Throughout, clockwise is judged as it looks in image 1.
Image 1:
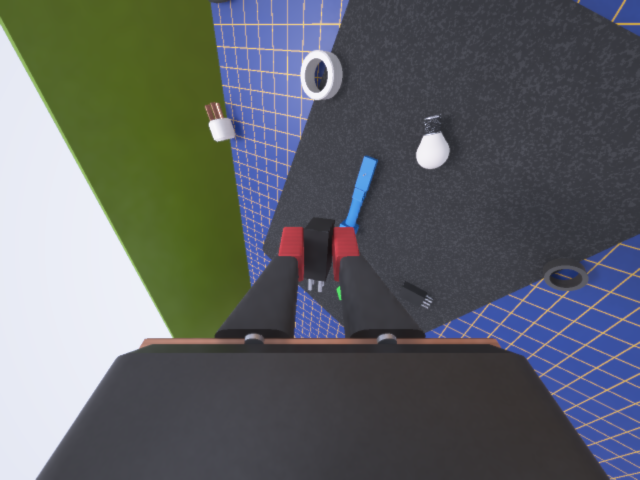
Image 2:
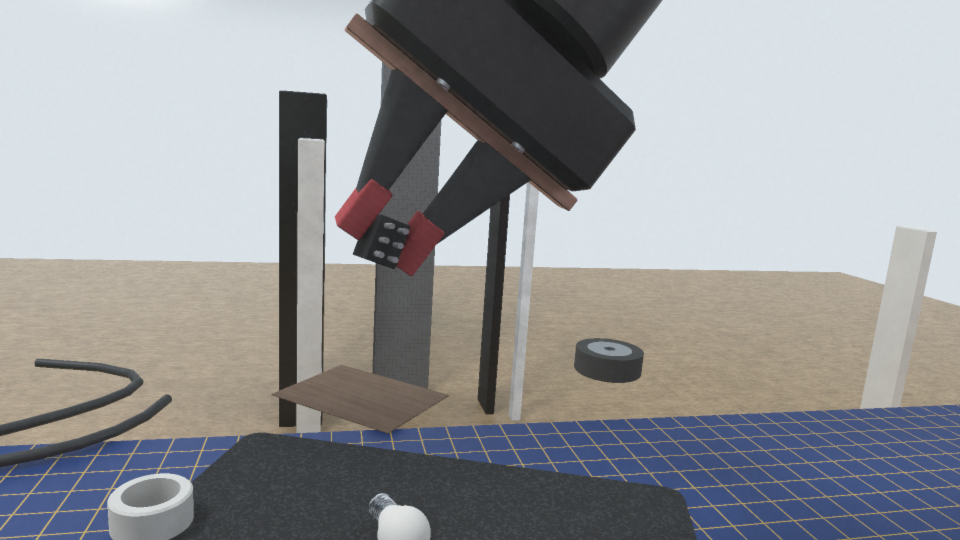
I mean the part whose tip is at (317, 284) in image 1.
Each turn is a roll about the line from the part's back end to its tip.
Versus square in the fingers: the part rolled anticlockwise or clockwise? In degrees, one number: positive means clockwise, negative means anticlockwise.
14

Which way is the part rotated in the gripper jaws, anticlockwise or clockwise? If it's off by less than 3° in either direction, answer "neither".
Clockwise
